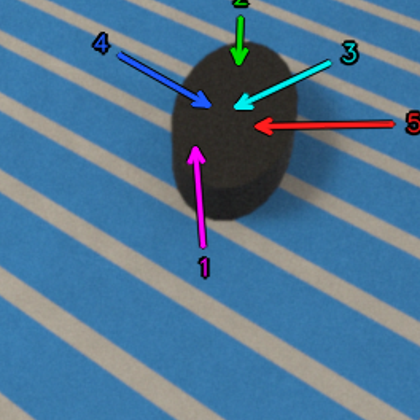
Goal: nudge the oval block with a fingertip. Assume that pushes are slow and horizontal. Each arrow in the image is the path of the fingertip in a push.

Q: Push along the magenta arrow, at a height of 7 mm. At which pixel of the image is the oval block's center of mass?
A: (234, 123)

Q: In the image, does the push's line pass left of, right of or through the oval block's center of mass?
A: Left of it

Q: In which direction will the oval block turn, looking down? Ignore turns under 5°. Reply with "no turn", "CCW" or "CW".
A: CW
